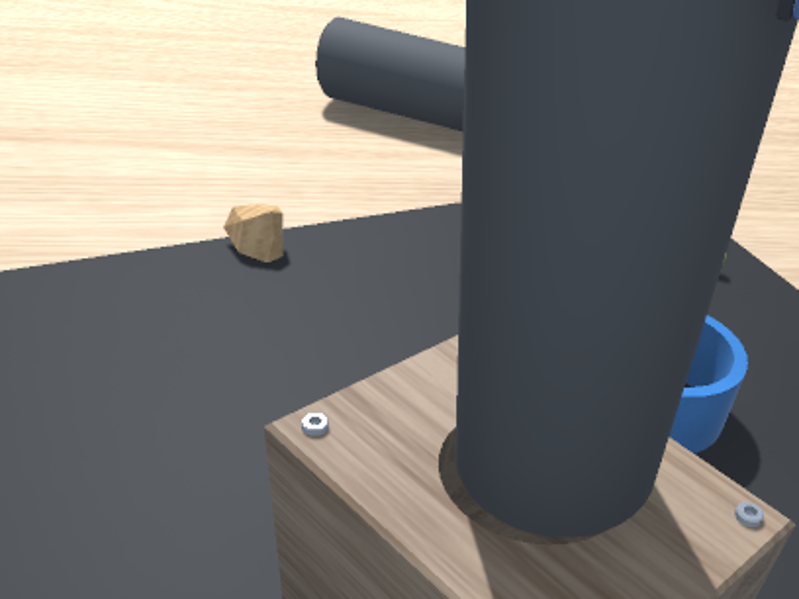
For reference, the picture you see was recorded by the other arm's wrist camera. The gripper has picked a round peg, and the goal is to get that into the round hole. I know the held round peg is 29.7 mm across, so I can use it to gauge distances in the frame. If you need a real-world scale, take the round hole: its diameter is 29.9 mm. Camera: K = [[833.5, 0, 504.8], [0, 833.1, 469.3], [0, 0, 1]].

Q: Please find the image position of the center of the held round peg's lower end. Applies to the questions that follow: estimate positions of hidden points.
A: (554, 464)
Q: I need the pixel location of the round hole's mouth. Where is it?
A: (536, 468)
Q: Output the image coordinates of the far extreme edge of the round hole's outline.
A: (551, 407)
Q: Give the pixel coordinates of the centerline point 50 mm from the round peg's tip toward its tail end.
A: (606, 148)
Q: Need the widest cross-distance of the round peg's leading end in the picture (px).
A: 173 px
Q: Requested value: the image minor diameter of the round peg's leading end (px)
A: 129 px
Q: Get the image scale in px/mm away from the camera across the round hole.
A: 4.6
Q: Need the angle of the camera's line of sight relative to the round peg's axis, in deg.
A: 41°
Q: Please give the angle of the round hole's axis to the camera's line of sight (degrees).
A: 46°
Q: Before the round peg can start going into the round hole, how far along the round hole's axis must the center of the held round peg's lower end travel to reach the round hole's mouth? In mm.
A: 2.2 mm
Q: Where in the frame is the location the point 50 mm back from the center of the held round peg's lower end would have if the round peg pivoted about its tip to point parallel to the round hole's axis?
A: (631, 132)
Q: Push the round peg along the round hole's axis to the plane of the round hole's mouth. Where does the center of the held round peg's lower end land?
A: (552, 474)
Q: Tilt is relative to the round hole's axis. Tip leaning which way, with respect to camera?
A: Away from the camera.
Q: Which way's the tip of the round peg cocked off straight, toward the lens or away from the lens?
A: Away
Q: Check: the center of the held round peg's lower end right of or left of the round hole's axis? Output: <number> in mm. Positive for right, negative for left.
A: 2.5
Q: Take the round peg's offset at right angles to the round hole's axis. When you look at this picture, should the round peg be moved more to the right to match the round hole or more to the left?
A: left
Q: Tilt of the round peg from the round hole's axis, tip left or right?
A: Right
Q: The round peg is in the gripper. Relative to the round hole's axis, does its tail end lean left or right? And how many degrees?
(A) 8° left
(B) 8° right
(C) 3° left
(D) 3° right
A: C
